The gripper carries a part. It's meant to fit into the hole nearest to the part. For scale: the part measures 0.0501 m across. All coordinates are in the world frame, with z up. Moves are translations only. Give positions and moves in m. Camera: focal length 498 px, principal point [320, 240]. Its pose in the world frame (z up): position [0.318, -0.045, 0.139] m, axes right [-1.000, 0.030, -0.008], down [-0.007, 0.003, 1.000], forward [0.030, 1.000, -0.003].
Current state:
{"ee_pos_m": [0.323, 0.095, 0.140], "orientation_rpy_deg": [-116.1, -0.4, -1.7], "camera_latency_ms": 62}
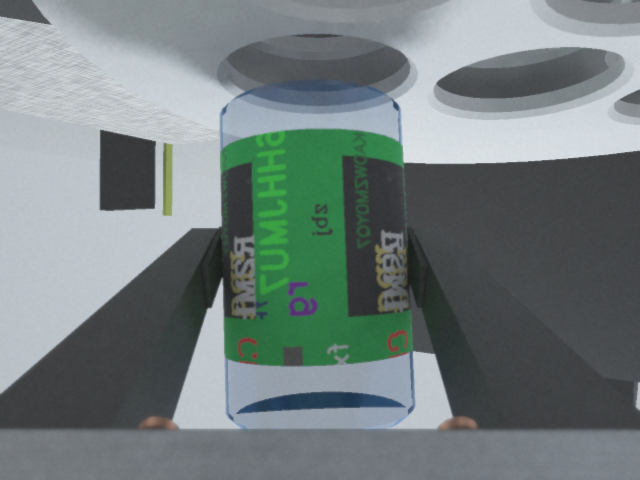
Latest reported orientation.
[-116.1, -0.4, -1.7]
